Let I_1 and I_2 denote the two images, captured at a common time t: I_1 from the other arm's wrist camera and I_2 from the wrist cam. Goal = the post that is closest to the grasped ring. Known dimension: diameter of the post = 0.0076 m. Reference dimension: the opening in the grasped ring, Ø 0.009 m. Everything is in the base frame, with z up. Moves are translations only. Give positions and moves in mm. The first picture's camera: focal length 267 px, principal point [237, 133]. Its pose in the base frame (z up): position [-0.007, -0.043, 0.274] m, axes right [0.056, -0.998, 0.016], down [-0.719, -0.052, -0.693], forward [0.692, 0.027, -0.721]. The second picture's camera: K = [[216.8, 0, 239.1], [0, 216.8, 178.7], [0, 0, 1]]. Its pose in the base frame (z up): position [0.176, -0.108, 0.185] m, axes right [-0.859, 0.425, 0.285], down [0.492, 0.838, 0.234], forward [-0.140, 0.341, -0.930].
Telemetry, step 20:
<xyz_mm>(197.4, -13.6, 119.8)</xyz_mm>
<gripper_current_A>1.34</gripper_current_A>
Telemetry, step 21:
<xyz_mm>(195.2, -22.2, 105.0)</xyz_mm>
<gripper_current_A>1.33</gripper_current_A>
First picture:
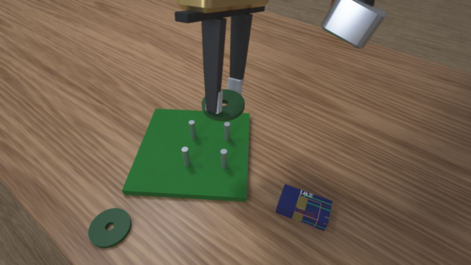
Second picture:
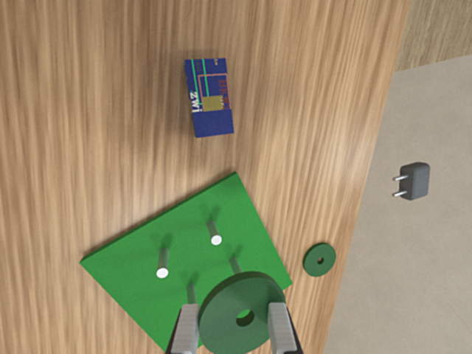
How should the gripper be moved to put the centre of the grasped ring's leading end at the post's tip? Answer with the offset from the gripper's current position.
(-0.2, 0.9, -67.4)
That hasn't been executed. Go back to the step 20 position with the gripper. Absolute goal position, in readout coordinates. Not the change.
(197.4, -13.6, 119.8)
